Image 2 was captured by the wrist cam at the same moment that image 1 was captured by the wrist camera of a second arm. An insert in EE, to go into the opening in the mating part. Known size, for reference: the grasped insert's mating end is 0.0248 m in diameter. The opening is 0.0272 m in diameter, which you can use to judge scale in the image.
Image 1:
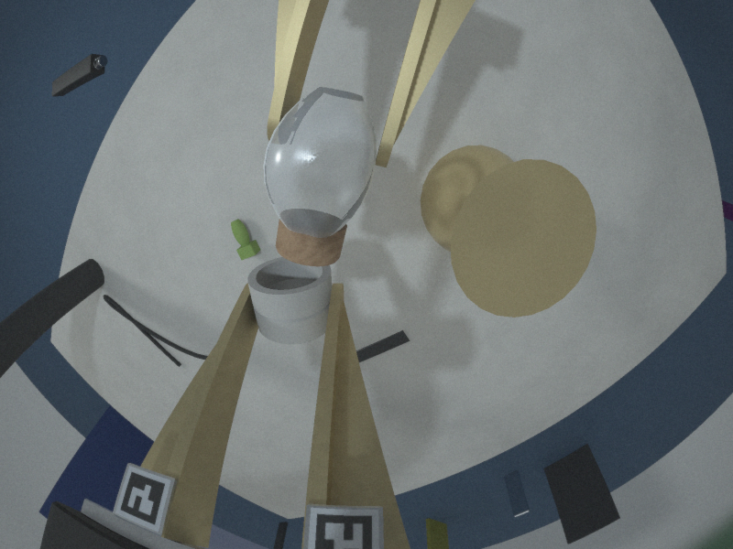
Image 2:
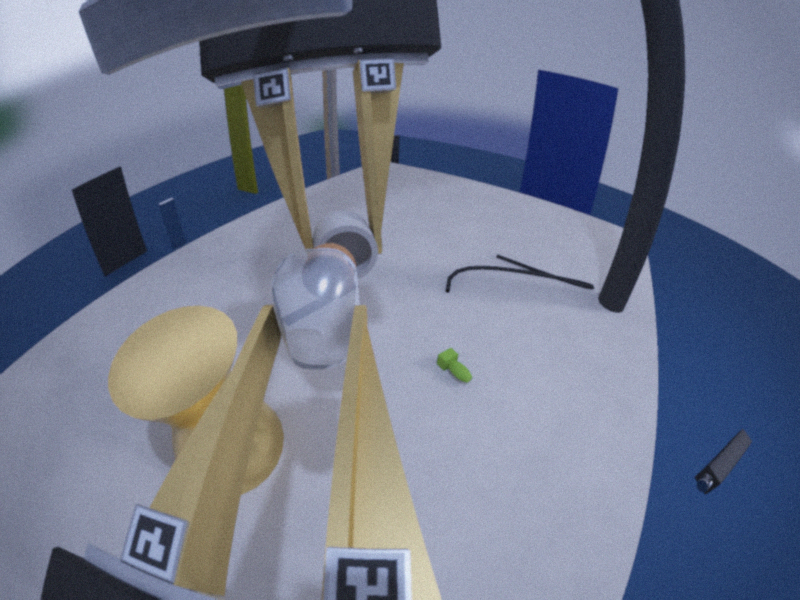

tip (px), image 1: [307, 251]
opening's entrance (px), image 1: [289, 272]
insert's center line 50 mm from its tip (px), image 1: [336, 117]
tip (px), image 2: [331, 264]
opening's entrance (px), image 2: [346, 255]
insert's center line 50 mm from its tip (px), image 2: [312, 334]
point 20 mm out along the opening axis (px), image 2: [352, 274]
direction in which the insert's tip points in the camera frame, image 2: [-0.02, -0.62, 0.79]
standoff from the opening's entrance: 9.6 mm
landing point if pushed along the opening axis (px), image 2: [329, 255]
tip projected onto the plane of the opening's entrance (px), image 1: [309, 274]

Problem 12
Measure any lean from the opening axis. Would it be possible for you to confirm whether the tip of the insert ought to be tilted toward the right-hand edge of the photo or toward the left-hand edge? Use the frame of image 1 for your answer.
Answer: It ought to be tilted toward the right-hand edge.

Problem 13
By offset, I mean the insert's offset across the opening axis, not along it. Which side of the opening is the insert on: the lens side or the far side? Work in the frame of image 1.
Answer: the lens side

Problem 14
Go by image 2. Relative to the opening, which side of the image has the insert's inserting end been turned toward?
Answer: Right

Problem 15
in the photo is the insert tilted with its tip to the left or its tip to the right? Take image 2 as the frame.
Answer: right
